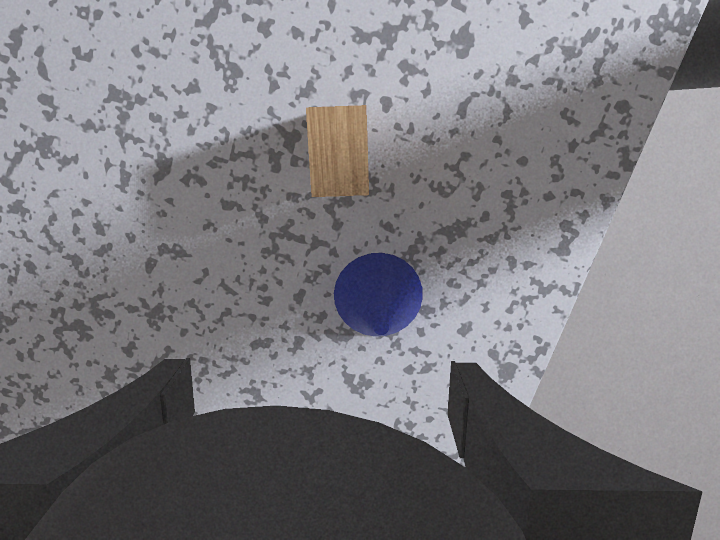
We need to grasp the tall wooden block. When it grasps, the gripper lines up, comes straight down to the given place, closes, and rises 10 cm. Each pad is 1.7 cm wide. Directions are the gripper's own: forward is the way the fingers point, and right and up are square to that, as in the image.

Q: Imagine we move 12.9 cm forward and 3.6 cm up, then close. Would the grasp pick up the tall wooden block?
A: Yes.

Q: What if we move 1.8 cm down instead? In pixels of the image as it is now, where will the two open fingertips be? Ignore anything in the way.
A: [198, 442] and [445, 445]

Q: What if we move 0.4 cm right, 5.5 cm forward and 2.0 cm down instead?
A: [250, 359] and [432, 361]
